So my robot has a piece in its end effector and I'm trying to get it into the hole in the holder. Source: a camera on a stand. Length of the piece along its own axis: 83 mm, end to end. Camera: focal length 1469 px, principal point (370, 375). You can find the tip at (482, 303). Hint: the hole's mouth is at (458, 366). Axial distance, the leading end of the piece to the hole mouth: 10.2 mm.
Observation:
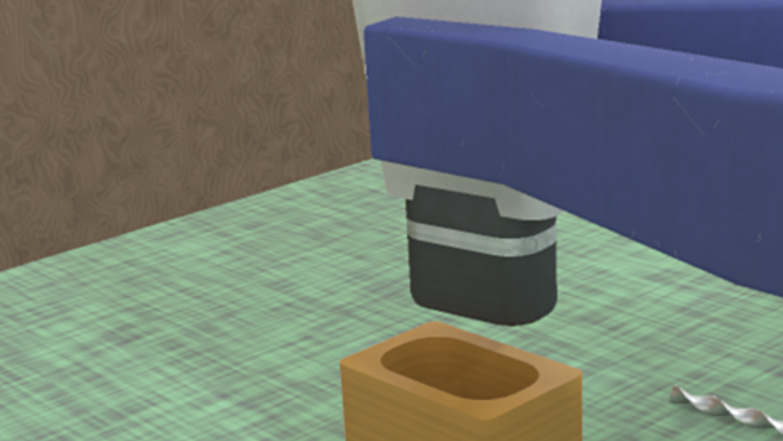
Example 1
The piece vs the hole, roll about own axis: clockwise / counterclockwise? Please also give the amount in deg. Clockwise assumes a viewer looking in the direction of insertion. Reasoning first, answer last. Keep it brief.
Across its tip, its midline runs from (425, 290) to (544, 317)
Matched to the hole, that would run from (432, 287) to (537, 321)
So it's rolled about 9° counterclockwise
=> 9° counterclockwise

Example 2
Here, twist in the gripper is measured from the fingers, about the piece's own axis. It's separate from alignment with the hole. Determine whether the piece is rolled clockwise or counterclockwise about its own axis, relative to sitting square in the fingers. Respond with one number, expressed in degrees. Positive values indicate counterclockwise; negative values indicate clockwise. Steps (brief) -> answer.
Across its tip, its midline runs from (425, 290) to (544, 317)
Square in the fingers, that would run from (425, 290) to (544, 317)
So it's rolled about 0°
=> 0

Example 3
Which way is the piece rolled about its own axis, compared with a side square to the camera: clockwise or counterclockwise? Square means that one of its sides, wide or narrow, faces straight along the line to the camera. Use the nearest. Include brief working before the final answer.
Across its tip, its midline runs from (425, 290) to (544, 317)
Square to the camera, that would run from (411, 306) to (555, 301)
So it's rolled about 35° clockwise
=> clockwise

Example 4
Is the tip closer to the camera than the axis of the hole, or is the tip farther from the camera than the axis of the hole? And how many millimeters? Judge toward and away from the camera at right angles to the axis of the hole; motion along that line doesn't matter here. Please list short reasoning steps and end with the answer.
Tip at (482, 303), hole at (458, 366)
Gap along the axis ≈ 10.2 mm
Pushed straight in, it lands at (484, 355)
Its miss has a component of 10.5 px farther from the camera
Scale that way ≈ 2.25 px/mm
Offset = 10.5 / 2.25 = 4.7 mm
=> 4.7 mm farther

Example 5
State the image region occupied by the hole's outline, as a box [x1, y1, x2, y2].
[380, 336, 539, 399]

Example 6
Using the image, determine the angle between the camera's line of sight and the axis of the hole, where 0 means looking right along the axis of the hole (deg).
66

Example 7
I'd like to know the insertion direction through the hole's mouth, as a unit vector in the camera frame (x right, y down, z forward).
[0.06, 0.91, 0.41]

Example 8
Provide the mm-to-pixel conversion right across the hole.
5.5

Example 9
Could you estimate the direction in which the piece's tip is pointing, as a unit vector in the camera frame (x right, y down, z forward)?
[0.06, 0.91, 0.41]

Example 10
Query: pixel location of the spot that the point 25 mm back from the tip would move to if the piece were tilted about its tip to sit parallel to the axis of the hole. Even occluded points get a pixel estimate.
(478, 169)

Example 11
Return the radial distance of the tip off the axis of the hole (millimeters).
6.7
